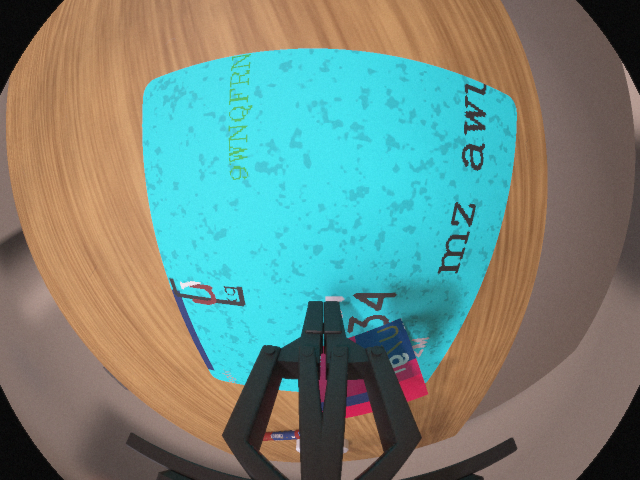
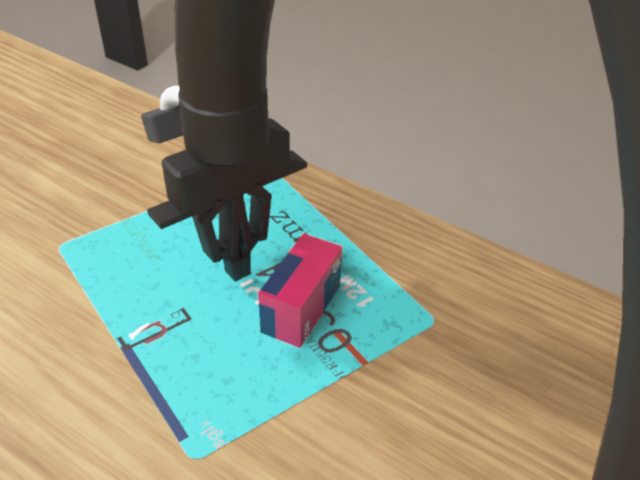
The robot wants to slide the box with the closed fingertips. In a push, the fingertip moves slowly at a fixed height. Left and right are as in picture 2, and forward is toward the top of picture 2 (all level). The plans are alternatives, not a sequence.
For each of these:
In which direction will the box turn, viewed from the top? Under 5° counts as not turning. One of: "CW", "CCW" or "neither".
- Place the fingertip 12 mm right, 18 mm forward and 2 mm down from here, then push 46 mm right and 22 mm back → CW
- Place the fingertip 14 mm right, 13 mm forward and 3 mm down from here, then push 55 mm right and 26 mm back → CW
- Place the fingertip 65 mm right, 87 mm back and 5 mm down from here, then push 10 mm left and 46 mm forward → CW
